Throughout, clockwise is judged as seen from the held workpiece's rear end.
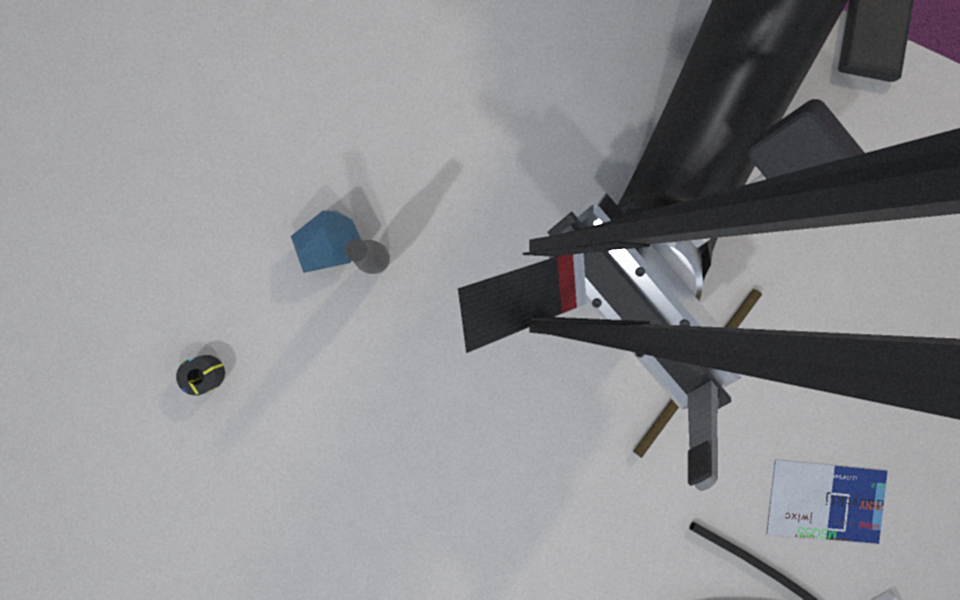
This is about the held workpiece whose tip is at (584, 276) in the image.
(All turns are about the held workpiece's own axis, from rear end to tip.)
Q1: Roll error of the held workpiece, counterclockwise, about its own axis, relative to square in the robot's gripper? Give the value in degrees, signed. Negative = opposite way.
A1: -8

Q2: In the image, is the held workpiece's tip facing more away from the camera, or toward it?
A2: Away

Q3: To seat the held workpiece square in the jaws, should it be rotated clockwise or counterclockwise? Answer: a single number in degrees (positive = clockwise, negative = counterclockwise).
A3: -8
